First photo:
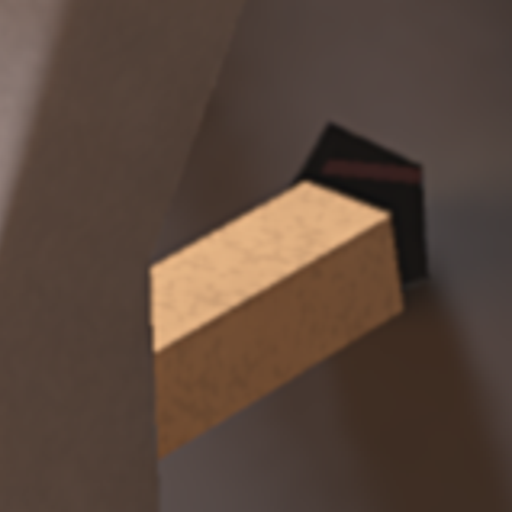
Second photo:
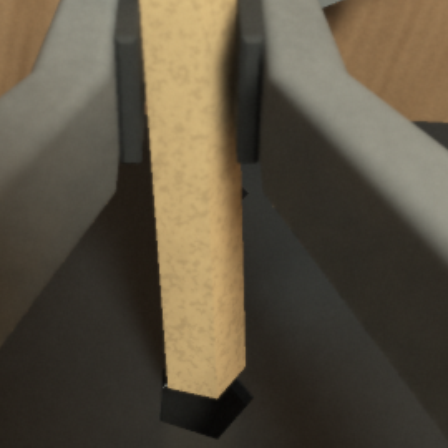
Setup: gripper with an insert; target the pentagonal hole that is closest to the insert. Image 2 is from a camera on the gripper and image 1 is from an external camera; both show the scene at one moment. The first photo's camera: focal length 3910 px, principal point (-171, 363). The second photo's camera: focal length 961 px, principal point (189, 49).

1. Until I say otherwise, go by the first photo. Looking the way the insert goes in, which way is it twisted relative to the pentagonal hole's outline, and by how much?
Counterclockwise, 2°
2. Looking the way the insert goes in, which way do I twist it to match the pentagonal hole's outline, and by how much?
Clockwise, 2°
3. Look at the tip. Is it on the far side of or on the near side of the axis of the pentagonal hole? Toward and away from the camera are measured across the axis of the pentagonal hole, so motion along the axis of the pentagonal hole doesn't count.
Far side
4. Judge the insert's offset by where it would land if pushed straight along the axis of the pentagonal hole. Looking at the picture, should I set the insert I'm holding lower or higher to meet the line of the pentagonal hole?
higher
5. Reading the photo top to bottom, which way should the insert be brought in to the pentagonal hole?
Toward the top
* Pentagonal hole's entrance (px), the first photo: (358, 216)
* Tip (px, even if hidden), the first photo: (344, 256)
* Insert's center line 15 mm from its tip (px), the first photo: (202, 339)
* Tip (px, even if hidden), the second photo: (203, 372)
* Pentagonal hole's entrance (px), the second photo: (202, 395)
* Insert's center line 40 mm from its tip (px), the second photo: (188, 76)
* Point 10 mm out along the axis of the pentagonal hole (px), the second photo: (203, 337)
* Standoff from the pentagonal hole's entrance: 1.6 mm
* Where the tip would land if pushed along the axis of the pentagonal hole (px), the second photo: (203, 380)
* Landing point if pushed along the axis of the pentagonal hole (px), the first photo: (360, 250)
